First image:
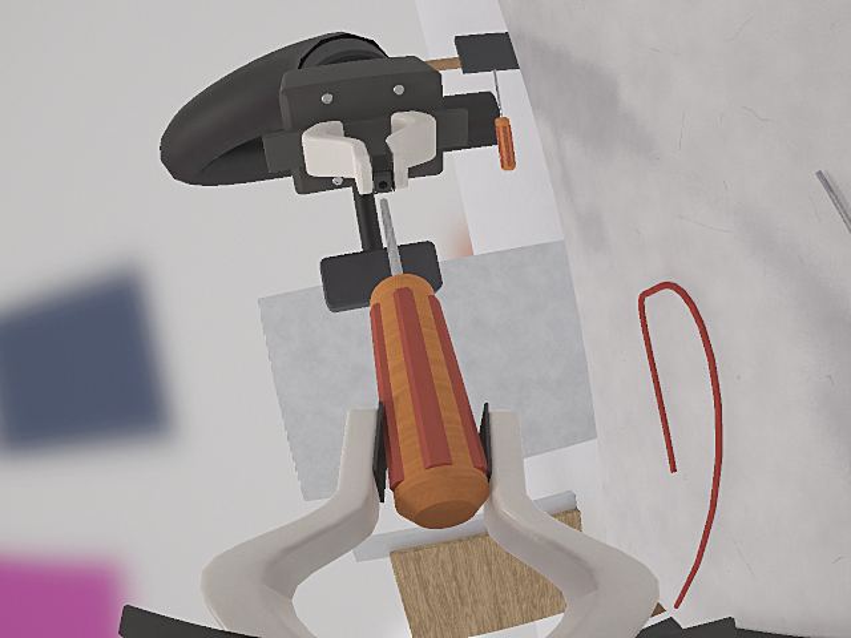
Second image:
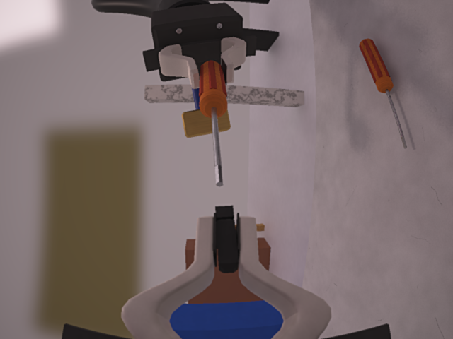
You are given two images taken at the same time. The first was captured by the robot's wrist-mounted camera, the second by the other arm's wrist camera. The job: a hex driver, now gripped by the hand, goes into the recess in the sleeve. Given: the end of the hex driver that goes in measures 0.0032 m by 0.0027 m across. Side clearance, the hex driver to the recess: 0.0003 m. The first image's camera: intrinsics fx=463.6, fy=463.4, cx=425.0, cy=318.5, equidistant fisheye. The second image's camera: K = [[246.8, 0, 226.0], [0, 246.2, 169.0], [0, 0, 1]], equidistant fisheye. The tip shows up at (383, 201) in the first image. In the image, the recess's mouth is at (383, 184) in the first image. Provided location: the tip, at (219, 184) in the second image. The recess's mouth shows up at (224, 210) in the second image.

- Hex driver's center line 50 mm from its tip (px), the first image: (397, 276)
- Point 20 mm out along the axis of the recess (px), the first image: (388, 208)
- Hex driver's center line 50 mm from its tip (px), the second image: (214, 116)
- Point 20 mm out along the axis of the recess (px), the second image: (221, 171)
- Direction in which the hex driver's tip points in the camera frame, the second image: [0.08, 0.71, -0.70]
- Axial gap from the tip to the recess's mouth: 11.9 mm
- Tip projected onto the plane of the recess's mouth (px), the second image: (221, 209)
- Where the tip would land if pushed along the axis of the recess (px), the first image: (380, 188)
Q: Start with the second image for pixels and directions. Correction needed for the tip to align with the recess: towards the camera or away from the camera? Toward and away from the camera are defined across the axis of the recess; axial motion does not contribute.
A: Away
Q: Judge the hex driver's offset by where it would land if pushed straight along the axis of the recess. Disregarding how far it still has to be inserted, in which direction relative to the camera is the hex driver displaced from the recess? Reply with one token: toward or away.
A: toward
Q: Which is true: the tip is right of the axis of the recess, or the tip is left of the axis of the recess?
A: Left
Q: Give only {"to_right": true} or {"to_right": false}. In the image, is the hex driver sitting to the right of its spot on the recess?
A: {"to_right": false}
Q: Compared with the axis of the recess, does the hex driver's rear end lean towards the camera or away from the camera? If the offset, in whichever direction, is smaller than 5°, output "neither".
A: neither
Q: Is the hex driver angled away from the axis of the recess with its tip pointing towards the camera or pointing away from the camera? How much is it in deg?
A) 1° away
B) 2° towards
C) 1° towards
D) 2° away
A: B
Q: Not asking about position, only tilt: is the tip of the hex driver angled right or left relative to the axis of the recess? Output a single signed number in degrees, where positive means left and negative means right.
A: -1
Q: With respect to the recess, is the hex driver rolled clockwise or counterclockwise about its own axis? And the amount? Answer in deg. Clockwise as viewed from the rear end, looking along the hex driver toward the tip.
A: Can't tell exactly from this view: probably between 19° clockwise and 24° counterclockwise. A closer look or another angle would help.
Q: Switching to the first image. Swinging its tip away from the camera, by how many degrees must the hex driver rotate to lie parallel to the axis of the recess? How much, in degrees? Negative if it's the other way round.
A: -2
